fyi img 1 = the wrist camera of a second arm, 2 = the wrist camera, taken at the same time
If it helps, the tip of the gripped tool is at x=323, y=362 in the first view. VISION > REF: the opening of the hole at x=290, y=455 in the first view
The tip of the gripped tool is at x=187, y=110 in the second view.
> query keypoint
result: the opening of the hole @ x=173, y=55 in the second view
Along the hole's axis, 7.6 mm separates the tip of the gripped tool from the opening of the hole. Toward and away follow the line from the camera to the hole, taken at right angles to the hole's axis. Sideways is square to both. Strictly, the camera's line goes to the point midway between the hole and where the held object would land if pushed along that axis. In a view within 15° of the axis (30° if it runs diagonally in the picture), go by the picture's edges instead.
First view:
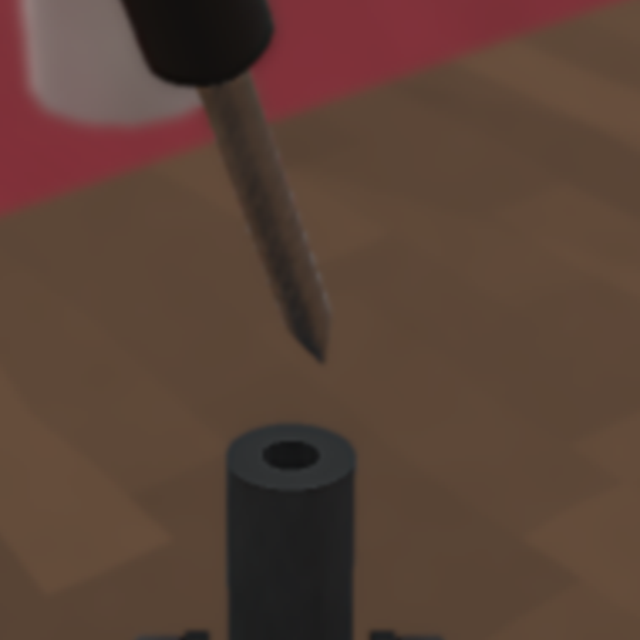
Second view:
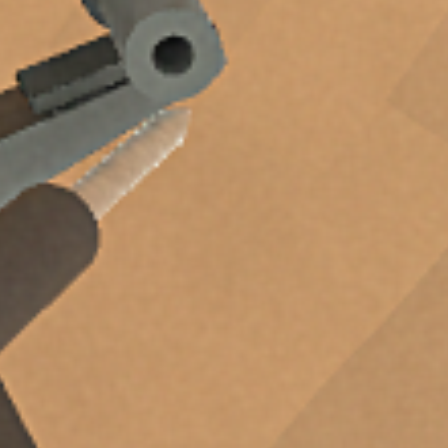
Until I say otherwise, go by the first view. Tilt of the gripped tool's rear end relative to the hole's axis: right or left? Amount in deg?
12 deg left

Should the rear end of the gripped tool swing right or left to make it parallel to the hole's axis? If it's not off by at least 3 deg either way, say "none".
Right

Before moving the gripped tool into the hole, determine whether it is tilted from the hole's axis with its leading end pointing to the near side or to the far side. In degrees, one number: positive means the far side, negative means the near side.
27

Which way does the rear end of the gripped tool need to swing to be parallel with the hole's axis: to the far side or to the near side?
Far side

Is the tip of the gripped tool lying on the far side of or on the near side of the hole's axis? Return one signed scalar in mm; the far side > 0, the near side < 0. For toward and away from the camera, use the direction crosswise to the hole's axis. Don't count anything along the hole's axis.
-0.7

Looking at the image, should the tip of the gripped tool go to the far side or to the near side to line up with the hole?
Far side

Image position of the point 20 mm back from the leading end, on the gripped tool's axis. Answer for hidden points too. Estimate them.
x=254, y=168

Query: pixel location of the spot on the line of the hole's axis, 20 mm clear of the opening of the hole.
x=291, y=186

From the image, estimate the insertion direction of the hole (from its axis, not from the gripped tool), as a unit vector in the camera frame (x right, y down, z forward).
[0.00, 0.94, 0.35]

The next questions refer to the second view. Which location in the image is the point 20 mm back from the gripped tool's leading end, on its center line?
x=105, y=184

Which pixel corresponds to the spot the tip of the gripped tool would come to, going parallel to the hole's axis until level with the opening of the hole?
x=173, y=78

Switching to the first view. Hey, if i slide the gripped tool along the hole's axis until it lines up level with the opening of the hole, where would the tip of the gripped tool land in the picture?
x=322, y=460
